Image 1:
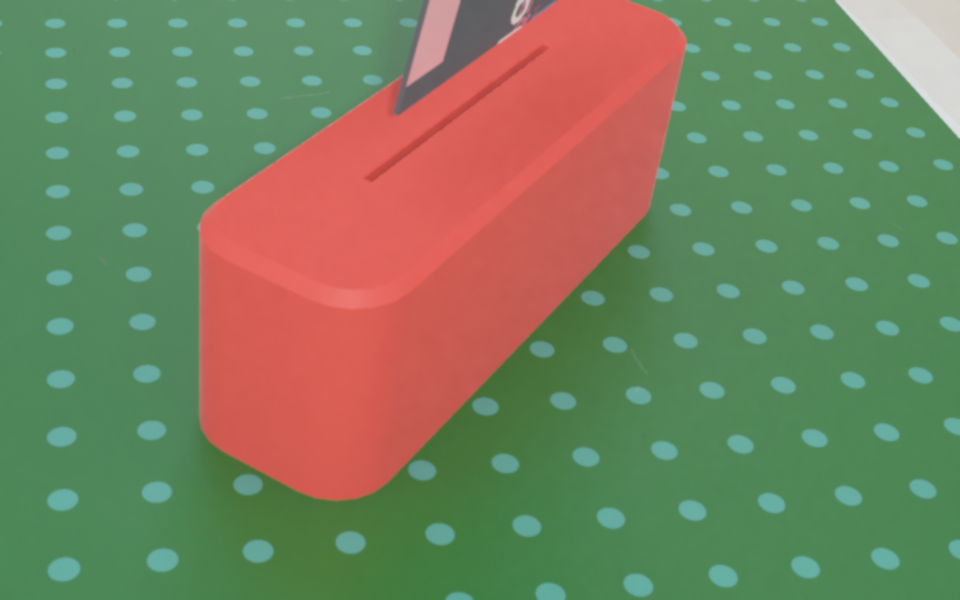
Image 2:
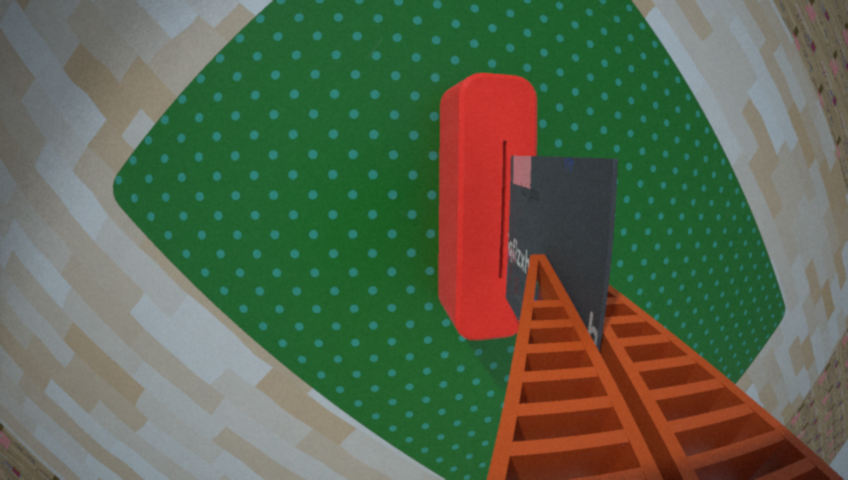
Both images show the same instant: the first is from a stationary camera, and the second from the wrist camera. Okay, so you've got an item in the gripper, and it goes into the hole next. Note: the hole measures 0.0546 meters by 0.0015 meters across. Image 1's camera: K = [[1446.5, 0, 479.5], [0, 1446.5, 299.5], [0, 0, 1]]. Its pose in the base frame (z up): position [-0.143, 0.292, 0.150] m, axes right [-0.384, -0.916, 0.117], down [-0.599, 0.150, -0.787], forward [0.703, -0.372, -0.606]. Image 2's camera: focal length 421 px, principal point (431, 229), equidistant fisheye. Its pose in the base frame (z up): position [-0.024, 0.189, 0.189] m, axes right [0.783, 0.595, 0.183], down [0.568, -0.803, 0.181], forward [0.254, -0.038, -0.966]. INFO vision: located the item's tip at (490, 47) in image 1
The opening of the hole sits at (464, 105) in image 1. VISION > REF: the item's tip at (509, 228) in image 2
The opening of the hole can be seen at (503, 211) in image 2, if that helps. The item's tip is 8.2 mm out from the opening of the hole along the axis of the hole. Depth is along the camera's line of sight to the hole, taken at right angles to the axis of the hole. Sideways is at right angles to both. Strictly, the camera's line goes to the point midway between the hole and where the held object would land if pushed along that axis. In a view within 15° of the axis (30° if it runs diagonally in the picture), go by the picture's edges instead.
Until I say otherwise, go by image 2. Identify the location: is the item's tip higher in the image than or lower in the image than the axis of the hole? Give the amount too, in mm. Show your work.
Tip at (509, 228), hole at (503, 211)
Gap along the axis ≈ 8.2 mm
Pushed straight in, it lands at (502, 224)
Its miss has a component of 13.1 px down in the image
Scale that way ≈ 2.57 px/mm
Offset = 13.1 / 2.57 = 5.1 mm
Answer: Lower, 5.1 mm

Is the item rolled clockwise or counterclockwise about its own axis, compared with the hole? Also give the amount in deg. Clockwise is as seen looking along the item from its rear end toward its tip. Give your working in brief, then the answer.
Across its tip, its midline runs from (506, 294) to (511, 159)
Matched to the hole, that would run from (506, 294) to (511, 159)
So it's rolled about 0°
Answer: 0 degrees

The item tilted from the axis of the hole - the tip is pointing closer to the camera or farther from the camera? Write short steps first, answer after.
If it were straight, the item would be seen about 24° from end-on
It's seen about 15° from end-on
Its rear end leans 24 - 15 = 9° closer to the camera, so its tip points farther from the camera
Answer: Farther
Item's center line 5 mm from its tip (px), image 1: (498, 20)
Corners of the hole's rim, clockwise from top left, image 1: (366, 174), (540, 44), (548, 47), (374, 178)
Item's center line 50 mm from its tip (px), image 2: (548, 262)
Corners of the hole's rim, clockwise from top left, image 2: (503, 142), (506, 142), (502, 276), (499, 276)
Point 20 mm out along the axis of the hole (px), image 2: (523, 219)
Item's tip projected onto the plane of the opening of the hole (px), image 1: (483, 93)

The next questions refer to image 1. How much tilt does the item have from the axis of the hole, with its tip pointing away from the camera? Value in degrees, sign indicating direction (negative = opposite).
+5

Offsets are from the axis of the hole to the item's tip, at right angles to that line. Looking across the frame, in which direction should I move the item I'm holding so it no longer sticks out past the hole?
To the left.

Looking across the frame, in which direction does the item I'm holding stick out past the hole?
To the right.
